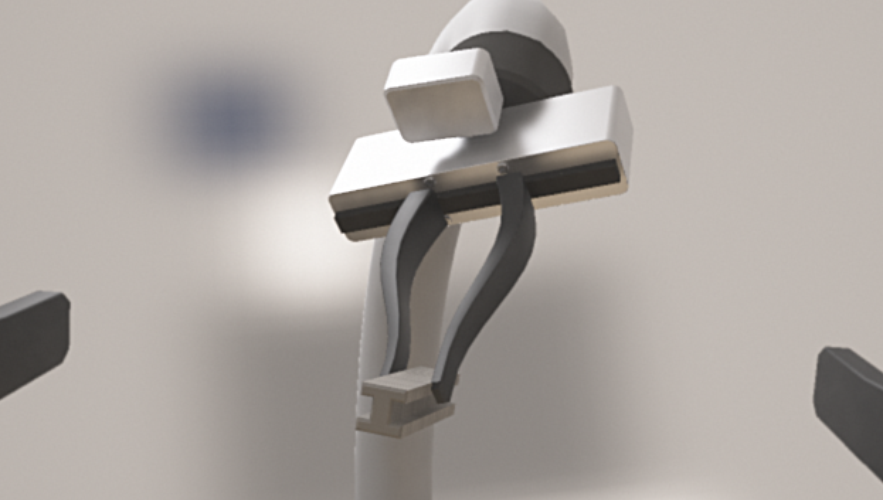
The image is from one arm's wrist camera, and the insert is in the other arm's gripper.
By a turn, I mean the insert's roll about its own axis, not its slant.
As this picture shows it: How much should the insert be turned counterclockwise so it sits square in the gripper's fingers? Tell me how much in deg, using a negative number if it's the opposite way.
17
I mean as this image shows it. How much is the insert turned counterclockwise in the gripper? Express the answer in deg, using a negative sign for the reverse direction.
-17
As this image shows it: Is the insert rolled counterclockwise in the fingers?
No
